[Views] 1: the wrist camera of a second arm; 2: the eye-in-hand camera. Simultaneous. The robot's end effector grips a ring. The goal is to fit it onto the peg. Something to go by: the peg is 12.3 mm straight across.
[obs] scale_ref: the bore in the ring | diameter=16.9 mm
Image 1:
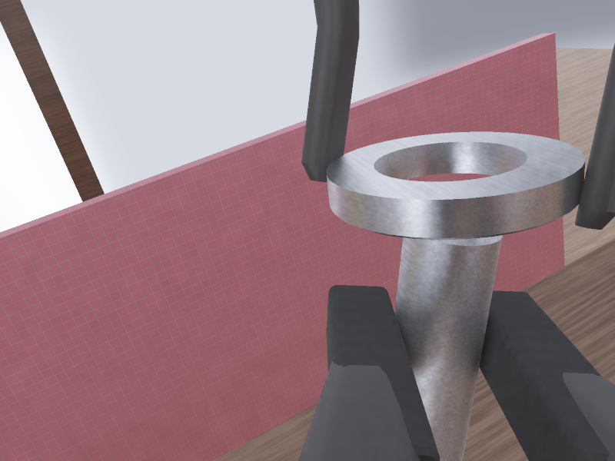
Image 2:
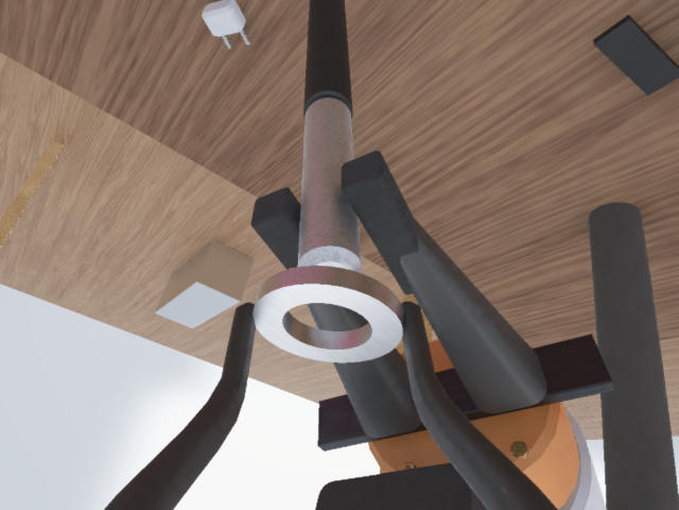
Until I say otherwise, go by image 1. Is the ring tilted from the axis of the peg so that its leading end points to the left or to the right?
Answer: Right
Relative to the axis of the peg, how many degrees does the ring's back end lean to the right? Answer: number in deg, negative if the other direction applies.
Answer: -8
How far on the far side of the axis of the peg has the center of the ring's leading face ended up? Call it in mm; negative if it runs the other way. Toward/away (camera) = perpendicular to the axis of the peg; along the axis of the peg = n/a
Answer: -5
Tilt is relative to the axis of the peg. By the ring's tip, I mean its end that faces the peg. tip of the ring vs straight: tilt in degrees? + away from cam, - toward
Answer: +4°
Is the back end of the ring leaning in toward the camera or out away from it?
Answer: toward
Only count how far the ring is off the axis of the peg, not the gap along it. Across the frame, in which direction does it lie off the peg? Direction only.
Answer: left
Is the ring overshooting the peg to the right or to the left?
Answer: left
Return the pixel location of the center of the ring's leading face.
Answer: (448,193)
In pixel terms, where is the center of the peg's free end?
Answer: (454,213)
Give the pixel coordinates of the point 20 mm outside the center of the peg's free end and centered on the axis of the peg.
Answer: (478,48)
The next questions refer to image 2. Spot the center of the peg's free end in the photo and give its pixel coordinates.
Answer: (329,276)
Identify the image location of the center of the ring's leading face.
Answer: (329,309)
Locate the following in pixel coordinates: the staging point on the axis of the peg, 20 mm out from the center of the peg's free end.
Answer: (330,369)
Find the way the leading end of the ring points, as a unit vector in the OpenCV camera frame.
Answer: [0.11, -0.78, 0.61]
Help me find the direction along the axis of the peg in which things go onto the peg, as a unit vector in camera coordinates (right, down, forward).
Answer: [-0.02, -0.73, 0.69]
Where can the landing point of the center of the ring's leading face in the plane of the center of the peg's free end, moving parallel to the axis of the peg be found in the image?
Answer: (329,293)
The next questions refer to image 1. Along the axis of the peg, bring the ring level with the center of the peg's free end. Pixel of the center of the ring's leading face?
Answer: (444,224)
